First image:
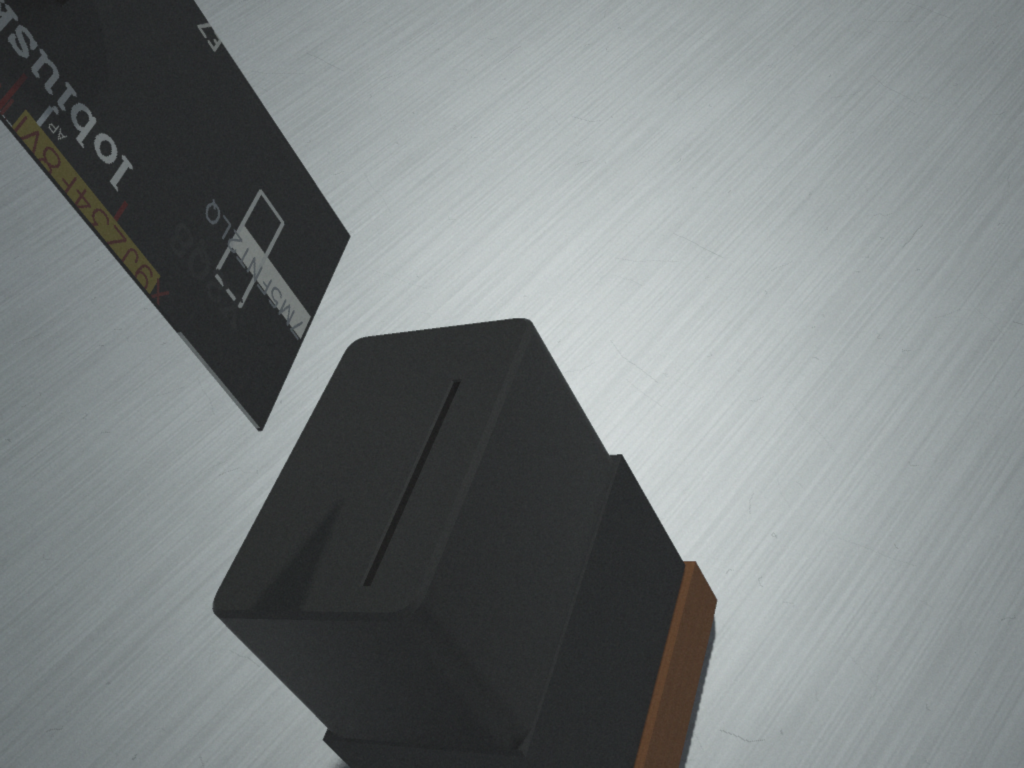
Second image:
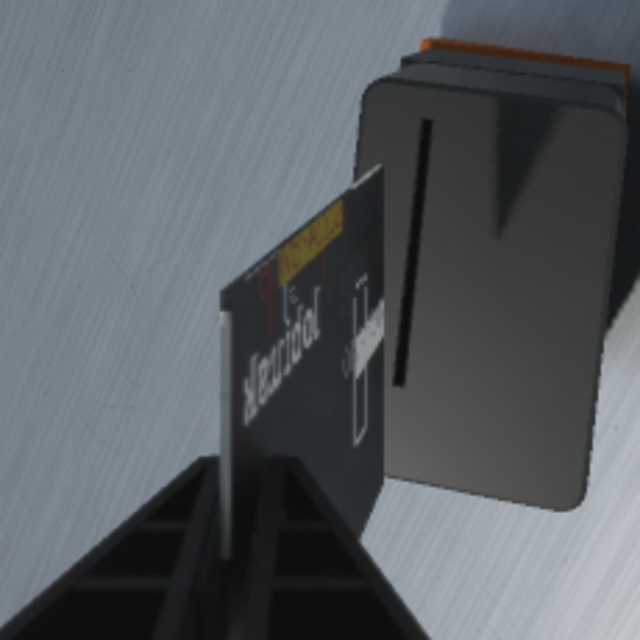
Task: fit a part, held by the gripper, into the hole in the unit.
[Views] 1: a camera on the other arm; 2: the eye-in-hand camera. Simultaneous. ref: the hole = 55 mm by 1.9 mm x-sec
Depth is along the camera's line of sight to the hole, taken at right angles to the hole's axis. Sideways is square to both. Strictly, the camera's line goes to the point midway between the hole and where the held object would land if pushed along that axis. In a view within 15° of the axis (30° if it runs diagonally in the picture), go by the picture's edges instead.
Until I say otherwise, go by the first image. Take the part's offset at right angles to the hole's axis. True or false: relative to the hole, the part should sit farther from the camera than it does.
False
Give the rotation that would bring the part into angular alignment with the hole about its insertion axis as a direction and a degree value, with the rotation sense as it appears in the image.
clockwise 6 deg
